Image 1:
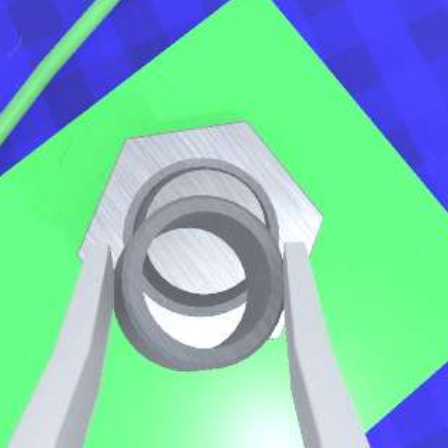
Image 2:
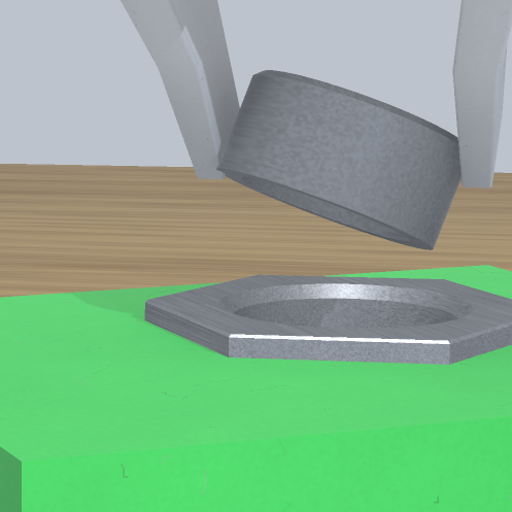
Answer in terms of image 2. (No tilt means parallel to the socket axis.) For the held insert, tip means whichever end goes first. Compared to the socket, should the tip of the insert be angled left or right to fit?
Right.
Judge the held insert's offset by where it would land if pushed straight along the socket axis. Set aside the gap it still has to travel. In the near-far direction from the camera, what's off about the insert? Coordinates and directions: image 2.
It's too near the camera.
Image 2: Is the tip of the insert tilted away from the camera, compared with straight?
No
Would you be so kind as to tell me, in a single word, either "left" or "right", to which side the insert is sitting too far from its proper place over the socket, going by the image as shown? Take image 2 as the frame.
left
